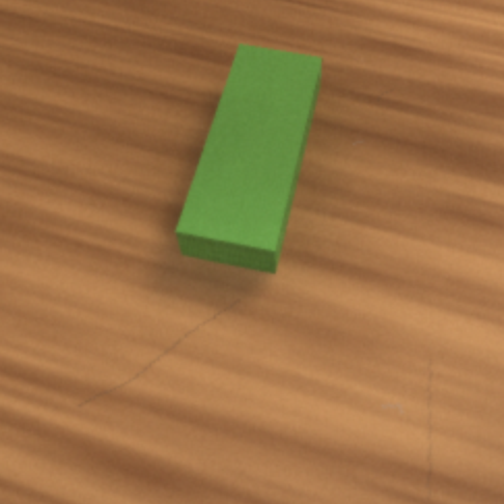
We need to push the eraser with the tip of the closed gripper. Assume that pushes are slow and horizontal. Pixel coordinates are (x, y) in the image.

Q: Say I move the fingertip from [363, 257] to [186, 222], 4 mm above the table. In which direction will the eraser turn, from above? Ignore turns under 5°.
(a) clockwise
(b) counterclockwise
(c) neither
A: a
